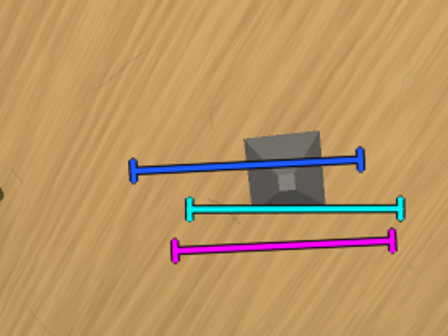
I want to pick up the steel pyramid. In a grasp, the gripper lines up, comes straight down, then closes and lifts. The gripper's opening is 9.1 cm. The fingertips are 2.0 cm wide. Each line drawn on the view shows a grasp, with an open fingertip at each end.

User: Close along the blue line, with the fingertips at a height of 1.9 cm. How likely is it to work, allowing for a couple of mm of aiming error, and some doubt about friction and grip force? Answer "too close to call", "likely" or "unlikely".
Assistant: likely
